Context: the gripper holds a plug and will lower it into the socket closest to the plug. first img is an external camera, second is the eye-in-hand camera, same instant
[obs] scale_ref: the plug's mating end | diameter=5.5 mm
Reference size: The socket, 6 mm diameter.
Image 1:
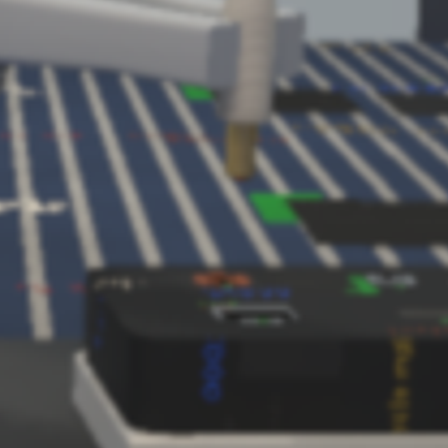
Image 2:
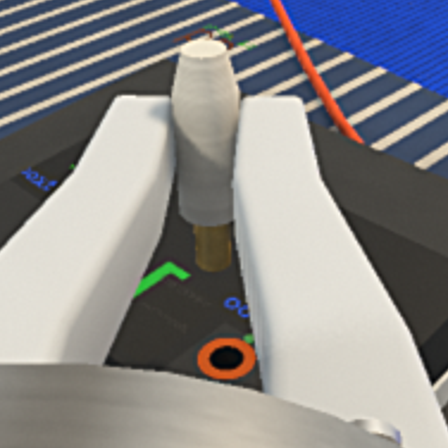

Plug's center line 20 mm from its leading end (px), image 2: (208, 157)
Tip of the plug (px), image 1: (239, 178)
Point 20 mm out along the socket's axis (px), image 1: (224, 171)
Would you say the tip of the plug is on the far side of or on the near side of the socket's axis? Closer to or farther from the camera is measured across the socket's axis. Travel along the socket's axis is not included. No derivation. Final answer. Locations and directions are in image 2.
Far side
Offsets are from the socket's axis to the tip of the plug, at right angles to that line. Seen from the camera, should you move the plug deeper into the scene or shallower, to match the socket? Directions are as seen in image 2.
Shallower
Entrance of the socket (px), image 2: (226, 358)
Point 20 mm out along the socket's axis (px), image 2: (219, 270)
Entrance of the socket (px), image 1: (221, 280)
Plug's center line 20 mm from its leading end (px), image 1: (246, 68)
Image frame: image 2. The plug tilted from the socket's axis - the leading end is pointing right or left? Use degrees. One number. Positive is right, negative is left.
-1
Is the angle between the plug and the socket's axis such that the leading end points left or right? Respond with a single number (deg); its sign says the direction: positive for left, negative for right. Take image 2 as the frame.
1
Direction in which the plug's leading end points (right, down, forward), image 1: [-0.03, 0.98, 0.17]
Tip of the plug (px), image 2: (214, 264)
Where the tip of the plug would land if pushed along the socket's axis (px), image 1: (236, 281)
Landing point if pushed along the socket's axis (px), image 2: (221, 347)
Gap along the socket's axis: 19.0 mm
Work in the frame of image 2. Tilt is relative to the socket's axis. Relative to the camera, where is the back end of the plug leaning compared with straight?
Away from the camera
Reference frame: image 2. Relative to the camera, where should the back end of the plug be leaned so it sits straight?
Toward the camera
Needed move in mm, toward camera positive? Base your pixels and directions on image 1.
-0.8 mm
